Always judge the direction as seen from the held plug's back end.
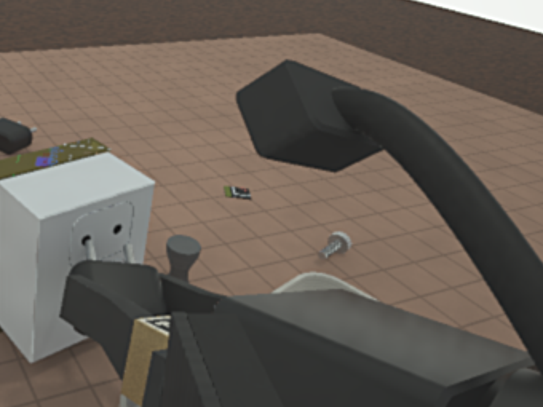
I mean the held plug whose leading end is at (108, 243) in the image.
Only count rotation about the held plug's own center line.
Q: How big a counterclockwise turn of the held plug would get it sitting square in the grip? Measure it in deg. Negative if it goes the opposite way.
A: -19

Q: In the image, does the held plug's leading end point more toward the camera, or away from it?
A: away

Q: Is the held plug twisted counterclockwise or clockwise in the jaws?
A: counterclockwise
